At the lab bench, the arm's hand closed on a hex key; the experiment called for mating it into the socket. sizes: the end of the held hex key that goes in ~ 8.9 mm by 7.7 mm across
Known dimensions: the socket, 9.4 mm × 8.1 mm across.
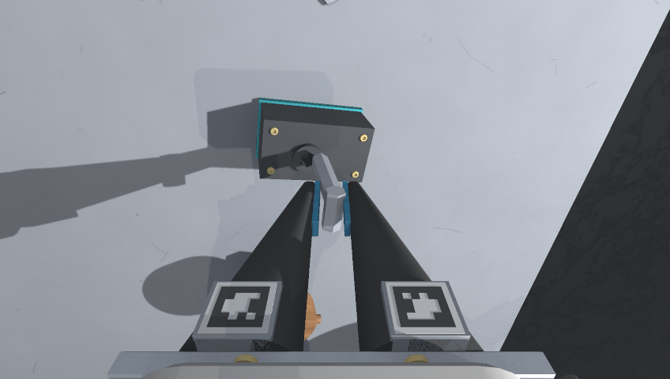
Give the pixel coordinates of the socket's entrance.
(307, 159)

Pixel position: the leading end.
(319, 159)

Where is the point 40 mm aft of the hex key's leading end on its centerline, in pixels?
(334, 200)

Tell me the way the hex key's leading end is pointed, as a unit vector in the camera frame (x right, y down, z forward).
[-0.19, -0.50, 0.85]

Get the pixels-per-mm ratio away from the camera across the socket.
1.7

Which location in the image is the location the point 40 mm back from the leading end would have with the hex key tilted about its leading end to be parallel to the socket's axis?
(337, 203)

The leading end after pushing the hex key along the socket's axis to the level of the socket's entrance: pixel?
(317, 154)

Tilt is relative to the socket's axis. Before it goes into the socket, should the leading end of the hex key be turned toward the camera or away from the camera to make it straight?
toward

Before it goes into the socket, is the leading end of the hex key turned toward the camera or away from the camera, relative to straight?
away

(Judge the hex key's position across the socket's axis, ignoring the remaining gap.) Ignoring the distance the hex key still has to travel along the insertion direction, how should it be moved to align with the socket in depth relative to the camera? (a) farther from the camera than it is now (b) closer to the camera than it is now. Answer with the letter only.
a

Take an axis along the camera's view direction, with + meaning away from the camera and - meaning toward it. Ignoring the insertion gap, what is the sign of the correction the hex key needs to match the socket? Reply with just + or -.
+
